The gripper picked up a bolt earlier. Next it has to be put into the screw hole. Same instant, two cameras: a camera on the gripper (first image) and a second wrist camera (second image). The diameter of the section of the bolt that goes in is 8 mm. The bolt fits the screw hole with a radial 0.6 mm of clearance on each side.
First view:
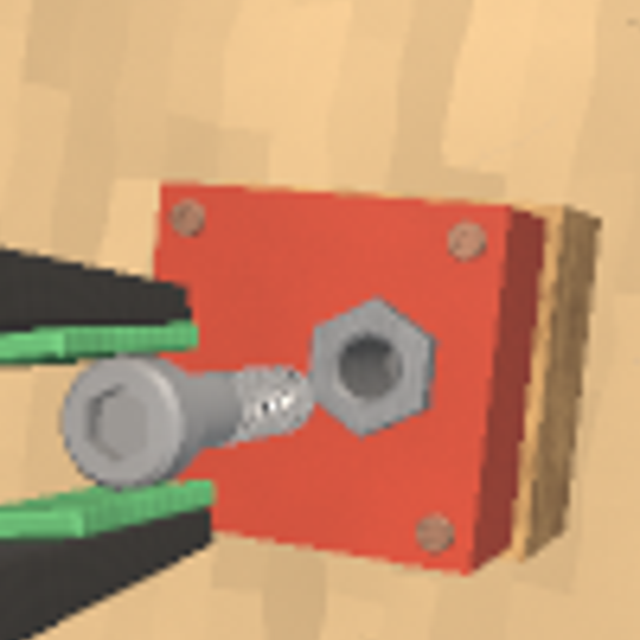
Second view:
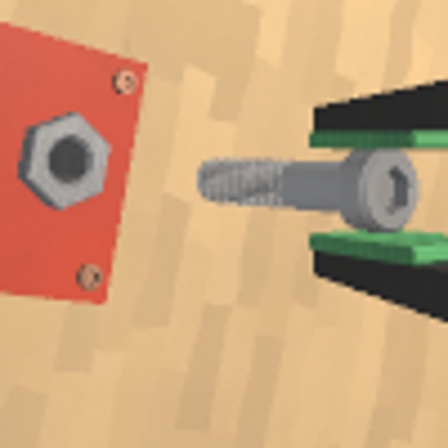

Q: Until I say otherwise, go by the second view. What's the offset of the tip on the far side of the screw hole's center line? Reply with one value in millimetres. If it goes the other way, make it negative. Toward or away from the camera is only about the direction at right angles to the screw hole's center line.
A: 3.8
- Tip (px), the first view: (283, 399)
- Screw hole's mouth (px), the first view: (365, 368)
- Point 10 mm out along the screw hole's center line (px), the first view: (344, 371)
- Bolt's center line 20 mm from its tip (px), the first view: (217, 409)
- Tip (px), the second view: (213, 180)
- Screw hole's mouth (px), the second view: (70, 161)
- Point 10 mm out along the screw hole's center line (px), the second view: (95, 162)
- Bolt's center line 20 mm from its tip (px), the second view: (287, 184)
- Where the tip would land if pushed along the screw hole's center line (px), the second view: (86, 172)
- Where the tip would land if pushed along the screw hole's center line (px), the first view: (391, 382)
